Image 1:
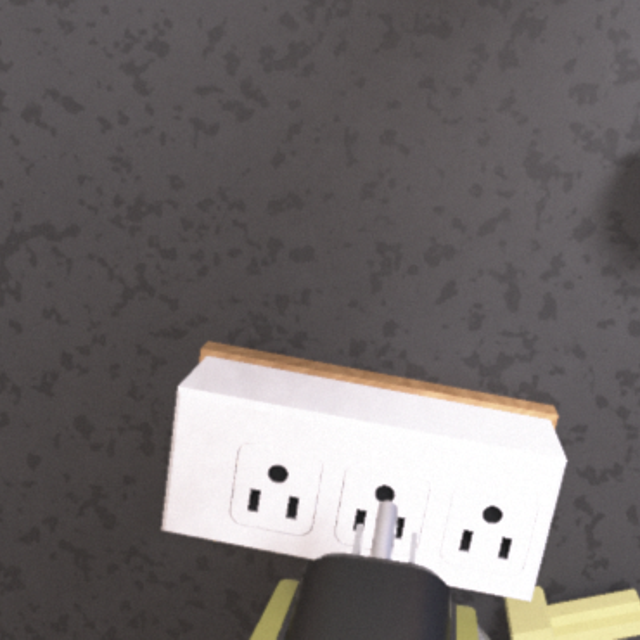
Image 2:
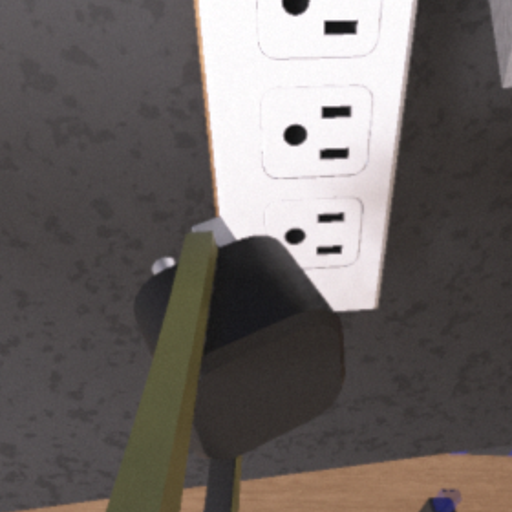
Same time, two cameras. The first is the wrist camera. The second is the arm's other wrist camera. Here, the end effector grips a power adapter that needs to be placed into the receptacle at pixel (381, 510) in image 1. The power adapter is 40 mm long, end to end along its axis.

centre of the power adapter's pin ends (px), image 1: (387, 521)
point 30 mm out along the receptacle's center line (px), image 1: (373, 584)
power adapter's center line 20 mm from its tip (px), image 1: (374, 615)
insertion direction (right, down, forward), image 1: [0.05, -0.18, 0.98]
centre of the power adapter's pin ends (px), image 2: (189, 254)
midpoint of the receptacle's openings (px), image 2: (316, 134)
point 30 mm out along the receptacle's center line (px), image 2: (332, 196)
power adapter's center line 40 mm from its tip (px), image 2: (269, 394)
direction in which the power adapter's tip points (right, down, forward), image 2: [-0.46, -0.61, 0.65]
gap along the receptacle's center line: 47.9 mm
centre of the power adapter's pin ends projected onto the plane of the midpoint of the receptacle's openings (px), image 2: (194, 141)
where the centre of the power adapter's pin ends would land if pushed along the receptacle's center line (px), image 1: (397, 416)
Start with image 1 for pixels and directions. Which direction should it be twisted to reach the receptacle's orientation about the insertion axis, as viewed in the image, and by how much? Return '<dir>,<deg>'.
clockwise,6
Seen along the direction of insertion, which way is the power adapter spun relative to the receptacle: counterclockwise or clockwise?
It's spun counterclockwise.
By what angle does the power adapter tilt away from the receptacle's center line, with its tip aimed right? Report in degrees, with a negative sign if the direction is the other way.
+3
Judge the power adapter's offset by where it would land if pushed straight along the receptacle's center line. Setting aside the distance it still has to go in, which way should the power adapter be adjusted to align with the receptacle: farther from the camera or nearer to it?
Farther
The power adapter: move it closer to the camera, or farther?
Farther
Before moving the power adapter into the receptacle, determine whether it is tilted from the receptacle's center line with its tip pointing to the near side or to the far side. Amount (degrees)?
near side, 21 degrees
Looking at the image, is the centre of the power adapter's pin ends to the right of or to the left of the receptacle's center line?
right
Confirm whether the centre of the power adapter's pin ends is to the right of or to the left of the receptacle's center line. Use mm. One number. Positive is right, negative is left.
+1.9
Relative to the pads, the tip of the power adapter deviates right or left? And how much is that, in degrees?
0 degrees
